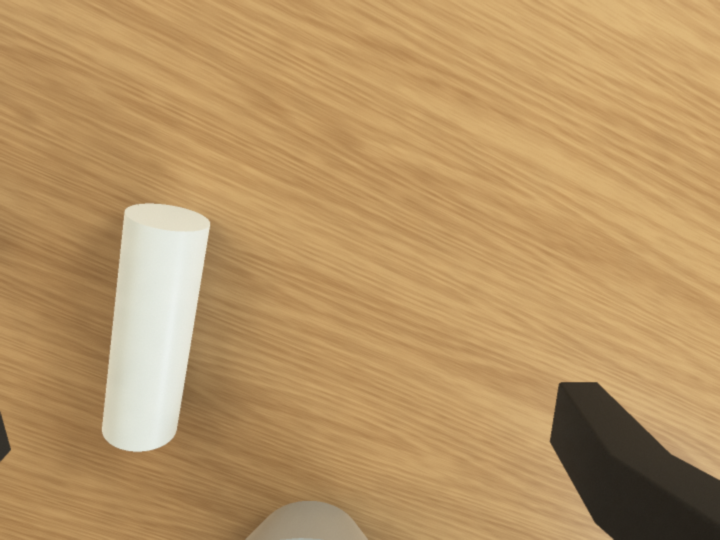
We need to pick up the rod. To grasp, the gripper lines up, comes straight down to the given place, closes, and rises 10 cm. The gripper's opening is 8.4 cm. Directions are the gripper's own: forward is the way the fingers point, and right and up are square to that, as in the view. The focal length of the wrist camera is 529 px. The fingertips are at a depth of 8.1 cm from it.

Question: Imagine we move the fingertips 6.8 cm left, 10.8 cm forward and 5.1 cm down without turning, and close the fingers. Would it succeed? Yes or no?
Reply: No

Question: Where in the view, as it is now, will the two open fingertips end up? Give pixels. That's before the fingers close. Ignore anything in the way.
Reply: (25, 359) and (252, 357)
